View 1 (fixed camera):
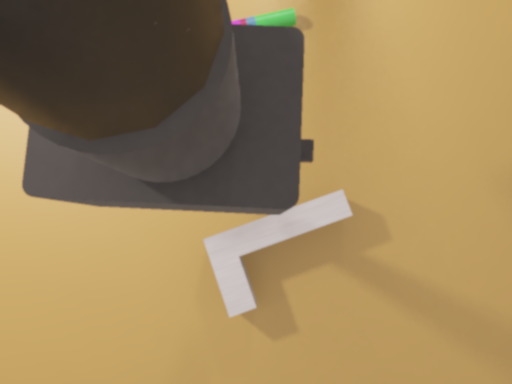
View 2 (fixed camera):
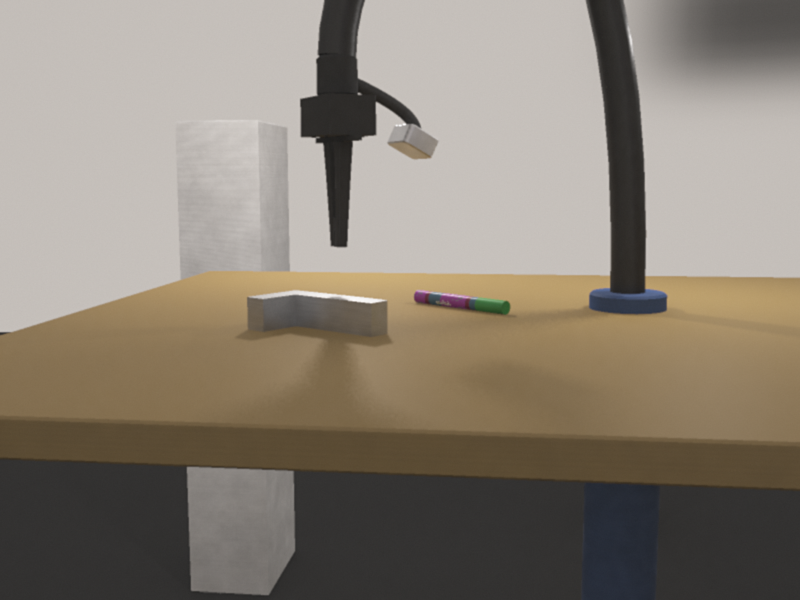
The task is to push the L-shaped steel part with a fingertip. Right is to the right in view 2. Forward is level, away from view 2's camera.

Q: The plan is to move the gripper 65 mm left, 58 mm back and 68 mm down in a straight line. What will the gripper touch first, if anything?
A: The L-shaped steel part
